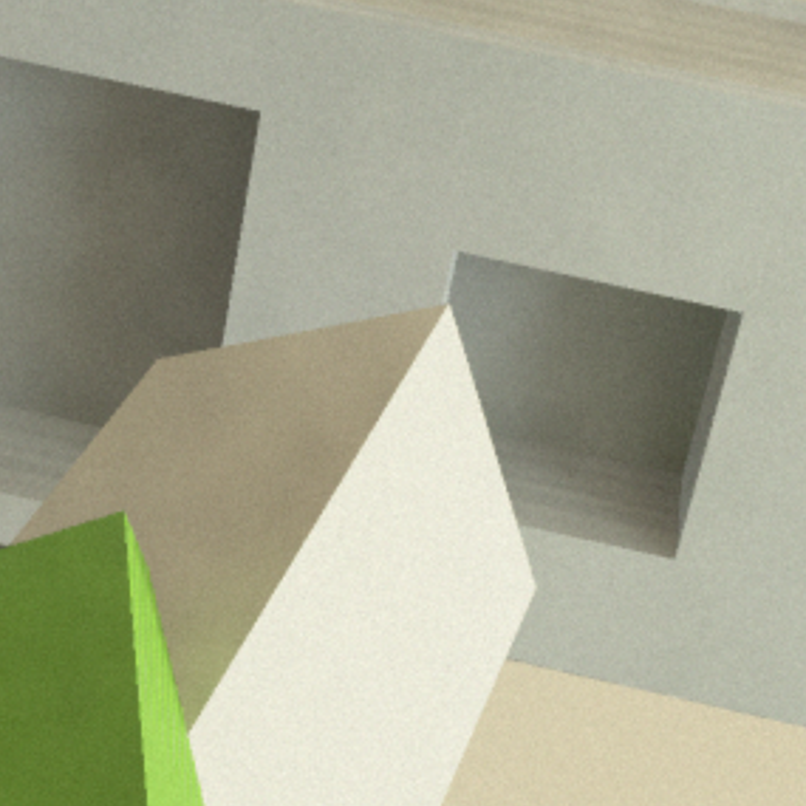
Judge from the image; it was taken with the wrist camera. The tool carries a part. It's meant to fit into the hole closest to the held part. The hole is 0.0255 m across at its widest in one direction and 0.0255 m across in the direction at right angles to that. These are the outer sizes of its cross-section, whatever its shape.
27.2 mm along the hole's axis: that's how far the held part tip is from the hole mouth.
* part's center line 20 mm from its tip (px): (277, 587)
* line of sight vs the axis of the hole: 28°
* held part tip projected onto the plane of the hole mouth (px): (394, 320)
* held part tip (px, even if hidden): (349, 468)
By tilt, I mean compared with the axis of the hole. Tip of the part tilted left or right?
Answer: Right
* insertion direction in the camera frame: [0.18, -0.50, 0.85]
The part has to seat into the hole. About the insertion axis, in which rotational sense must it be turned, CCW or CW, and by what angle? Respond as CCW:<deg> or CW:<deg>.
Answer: CW:28
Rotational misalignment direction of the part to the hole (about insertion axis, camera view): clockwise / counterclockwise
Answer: counterclockwise
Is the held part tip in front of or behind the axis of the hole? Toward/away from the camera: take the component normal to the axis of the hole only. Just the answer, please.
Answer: in front
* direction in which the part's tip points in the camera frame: [0.30, -0.46, 0.84]
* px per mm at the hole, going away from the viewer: 10.0
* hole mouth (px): (566, 408)
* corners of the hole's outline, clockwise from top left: (453, 250), (743, 312), (675, 559), (401, 498)
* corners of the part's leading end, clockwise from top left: (175, 362), (444, 311), (524, 573), (262, 611)
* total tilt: 7°
